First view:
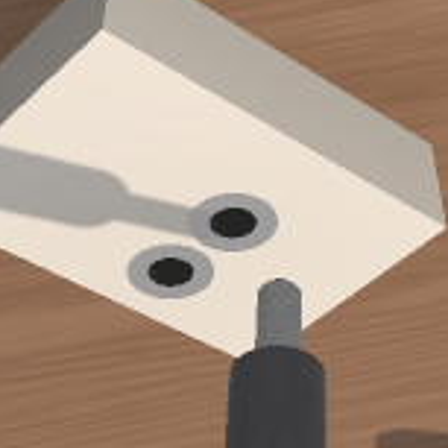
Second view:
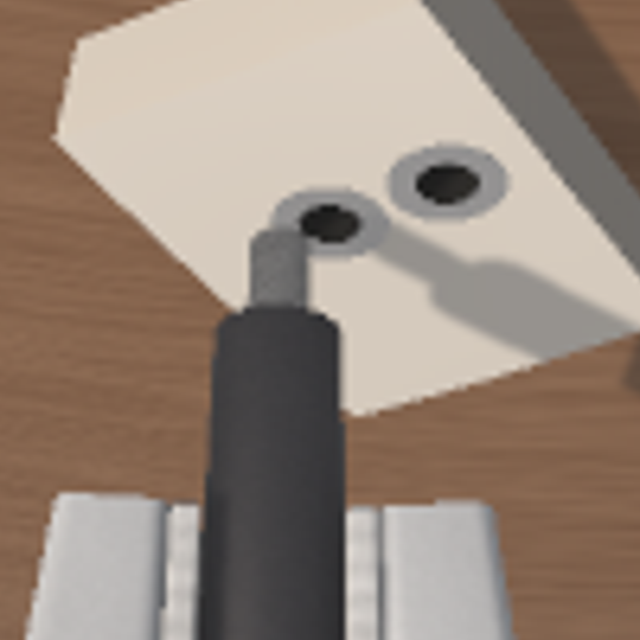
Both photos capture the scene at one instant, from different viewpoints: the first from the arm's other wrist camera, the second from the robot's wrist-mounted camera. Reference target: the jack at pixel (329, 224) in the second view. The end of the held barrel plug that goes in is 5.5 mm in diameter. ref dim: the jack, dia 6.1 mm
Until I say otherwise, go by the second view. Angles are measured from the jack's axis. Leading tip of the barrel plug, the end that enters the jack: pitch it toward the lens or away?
Away
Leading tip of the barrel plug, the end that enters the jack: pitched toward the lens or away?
Toward the lens
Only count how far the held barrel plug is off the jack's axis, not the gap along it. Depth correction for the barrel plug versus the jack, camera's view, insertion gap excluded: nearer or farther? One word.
farther
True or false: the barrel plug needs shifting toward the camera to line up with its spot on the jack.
False
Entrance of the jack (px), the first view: (233, 222)
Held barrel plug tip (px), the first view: (279, 288)
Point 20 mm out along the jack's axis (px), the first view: (231, 379)
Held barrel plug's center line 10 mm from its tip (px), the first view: (277, 366)
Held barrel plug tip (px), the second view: (280, 237)
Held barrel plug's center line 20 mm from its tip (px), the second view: (276, 426)
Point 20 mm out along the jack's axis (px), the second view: (320, 396)
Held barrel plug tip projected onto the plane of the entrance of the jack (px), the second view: (285, 185)
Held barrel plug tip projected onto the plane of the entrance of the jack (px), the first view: (278, 242)
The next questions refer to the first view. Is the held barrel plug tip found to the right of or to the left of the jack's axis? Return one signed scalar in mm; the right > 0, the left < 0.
5.8
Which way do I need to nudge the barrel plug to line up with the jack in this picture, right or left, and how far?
Left, 5.8 mm
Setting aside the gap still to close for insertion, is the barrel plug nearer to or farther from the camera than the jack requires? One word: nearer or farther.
farther
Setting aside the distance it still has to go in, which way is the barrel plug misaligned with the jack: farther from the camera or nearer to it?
Farther
